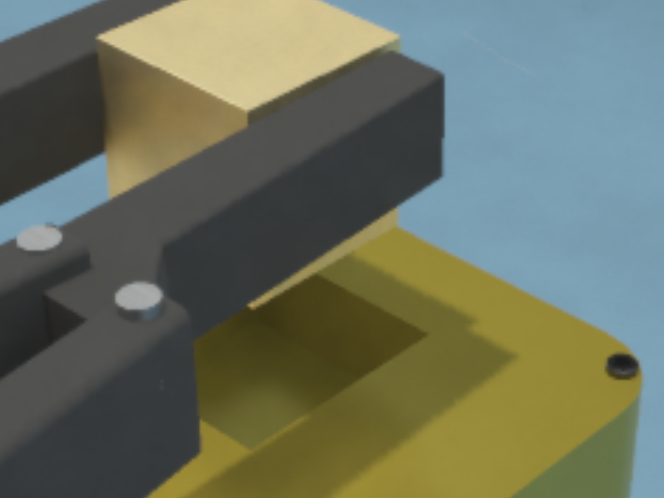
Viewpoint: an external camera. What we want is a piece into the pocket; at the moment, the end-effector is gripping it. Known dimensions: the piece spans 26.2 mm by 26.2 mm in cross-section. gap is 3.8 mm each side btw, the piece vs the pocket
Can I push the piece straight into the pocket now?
Yes. It's lined up and straight, so push it straight in.
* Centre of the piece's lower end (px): (255, 227)
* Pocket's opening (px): (253, 337)
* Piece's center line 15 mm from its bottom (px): (252, 128)
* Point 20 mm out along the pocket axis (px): (249, 212)
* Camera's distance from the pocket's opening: 26.6 cm
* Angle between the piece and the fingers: 92°
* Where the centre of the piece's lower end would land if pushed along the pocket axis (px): (258, 334)
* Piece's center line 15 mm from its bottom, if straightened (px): (252, 128)
